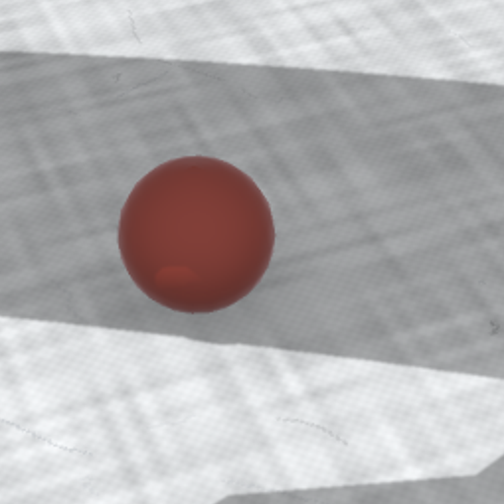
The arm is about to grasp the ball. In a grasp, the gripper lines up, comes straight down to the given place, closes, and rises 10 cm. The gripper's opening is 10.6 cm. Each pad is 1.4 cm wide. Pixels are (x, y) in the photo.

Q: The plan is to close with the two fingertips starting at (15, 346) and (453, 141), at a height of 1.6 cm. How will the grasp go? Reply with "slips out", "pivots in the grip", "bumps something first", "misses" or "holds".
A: holds
